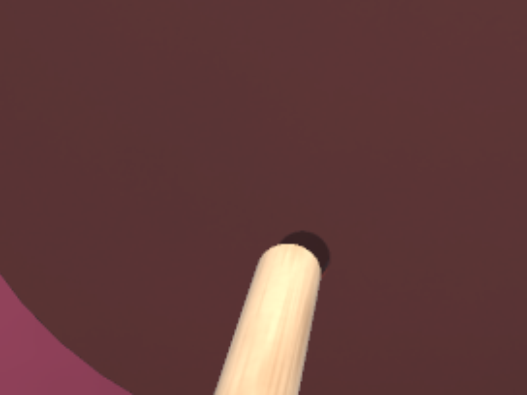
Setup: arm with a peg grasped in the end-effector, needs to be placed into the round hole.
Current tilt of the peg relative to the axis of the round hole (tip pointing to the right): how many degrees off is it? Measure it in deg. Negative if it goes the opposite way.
-1.4

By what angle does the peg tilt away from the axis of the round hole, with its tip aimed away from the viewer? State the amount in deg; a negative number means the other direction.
-4.2

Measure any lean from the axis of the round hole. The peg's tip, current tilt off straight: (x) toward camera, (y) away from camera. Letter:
x

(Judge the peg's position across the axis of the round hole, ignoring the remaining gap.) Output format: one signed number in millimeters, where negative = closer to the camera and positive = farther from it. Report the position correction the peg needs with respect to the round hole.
10.2

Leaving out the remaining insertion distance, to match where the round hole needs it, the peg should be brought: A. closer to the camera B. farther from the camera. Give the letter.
B
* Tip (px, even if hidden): (289, 270)
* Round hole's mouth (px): (302, 257)
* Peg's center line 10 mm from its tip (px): (272, 333)
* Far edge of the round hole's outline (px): (295, 282)
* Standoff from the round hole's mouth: 23.4 mm
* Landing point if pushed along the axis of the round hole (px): (317, 181)
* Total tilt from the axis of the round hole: 4.4 degrees
